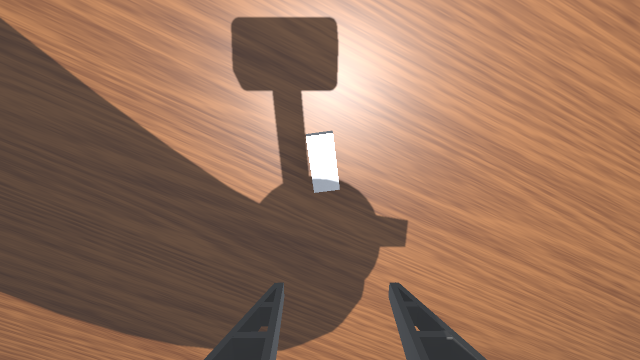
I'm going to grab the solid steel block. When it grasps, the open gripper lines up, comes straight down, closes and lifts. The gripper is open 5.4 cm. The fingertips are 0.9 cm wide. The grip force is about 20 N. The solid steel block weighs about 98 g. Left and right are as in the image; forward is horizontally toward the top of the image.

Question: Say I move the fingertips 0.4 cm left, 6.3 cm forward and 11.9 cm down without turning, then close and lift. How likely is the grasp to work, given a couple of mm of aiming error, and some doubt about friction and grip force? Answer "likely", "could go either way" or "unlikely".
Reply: could go either way

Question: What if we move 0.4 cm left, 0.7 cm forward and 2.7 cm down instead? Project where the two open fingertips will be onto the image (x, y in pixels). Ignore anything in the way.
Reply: [281, 248] and [373, 248]

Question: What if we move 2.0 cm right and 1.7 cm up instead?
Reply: [323, 313] and [439, 312]
